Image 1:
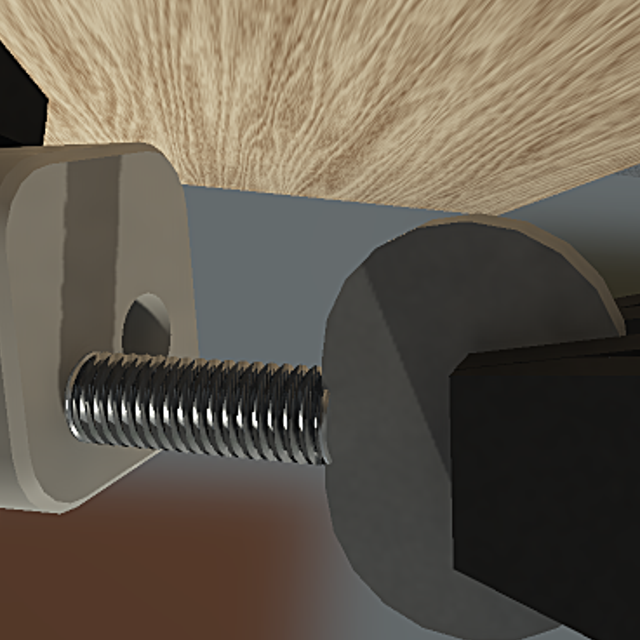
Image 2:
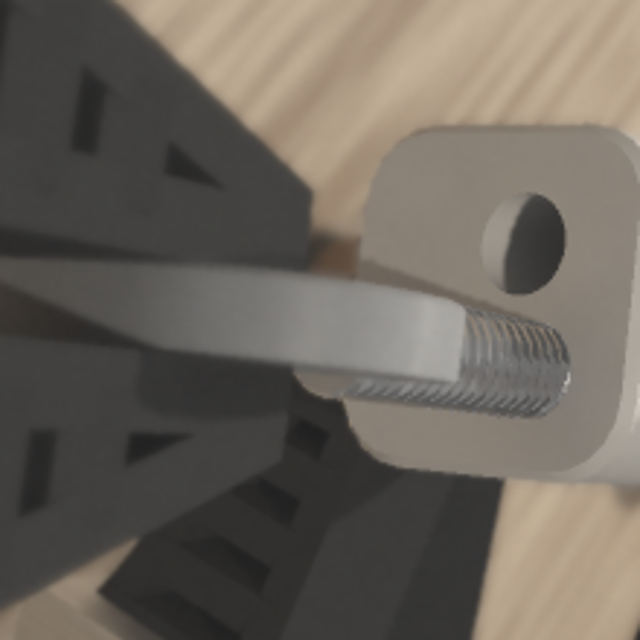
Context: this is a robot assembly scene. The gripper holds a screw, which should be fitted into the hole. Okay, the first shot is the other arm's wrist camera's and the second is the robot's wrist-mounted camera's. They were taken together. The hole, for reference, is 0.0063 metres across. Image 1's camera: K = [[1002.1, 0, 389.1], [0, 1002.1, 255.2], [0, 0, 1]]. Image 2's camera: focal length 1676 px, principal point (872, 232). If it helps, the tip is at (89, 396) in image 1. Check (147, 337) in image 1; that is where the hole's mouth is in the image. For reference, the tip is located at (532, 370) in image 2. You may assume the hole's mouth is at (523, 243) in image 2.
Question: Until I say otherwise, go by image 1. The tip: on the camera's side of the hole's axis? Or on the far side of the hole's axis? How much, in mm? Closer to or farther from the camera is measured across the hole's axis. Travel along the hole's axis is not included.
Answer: 6.7 mm to the camera's side
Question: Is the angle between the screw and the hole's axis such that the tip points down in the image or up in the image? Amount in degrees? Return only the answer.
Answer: 1° up
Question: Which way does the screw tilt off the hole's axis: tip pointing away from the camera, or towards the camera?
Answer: towards
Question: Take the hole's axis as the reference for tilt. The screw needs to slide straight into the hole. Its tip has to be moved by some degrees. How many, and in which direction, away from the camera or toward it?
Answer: 2 degrees, away from the camera.
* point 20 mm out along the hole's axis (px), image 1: (417, 346)
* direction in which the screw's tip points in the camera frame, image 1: [-0.96, -0.03, 0.29]
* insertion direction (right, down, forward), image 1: [-0.95, 0.00, 0.32]
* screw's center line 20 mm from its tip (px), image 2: (290, 332)
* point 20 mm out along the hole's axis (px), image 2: (273, 188)
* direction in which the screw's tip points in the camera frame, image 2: [0.41, 0.17, 0.90]
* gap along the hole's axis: 0.3 mm
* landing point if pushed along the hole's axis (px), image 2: (535, 371)
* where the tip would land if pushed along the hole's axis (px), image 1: (85, 396)
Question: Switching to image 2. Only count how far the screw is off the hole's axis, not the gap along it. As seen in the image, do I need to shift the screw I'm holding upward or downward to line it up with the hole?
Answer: upward
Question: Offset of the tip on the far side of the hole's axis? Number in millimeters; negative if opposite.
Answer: -2.6
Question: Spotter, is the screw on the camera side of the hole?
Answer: Yes
